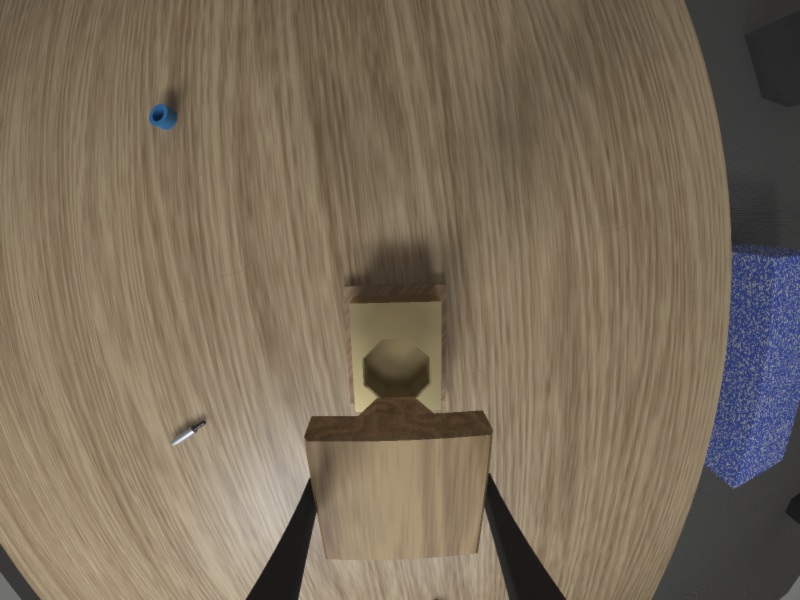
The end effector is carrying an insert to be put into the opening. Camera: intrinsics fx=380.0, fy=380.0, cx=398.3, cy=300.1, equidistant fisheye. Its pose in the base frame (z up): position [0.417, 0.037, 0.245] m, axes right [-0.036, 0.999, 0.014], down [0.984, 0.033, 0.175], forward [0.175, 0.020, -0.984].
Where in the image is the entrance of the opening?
x=397, y=371
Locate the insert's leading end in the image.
x=396, y=434
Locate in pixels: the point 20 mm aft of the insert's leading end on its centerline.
x=398, y=460
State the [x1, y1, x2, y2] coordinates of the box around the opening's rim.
[364, 340, 429, 401]
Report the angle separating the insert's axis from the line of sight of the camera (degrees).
31.4
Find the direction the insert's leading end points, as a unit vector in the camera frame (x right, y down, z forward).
[-0.03, -0.19, 0.98]
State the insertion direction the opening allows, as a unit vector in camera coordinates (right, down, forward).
[-0.01, -0.18, 0.98]
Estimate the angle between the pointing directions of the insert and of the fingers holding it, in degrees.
4.6
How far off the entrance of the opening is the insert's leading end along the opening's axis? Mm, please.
67 mm
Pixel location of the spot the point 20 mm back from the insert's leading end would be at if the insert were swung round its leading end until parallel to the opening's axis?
x=397, y=459
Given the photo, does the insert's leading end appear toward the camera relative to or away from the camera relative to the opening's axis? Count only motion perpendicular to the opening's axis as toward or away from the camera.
Away
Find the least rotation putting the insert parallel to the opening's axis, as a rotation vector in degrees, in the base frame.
[1, -1, 0]
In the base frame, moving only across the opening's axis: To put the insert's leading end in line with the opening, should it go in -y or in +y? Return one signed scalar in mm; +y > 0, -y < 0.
+1
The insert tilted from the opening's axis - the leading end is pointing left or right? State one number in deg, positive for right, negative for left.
-1.1
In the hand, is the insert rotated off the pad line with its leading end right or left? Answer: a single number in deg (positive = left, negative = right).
+1.1
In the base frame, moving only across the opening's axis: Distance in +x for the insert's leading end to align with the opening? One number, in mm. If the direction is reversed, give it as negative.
-4
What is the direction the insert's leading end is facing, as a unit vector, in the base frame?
[-0.02, -0.02, -1.00]
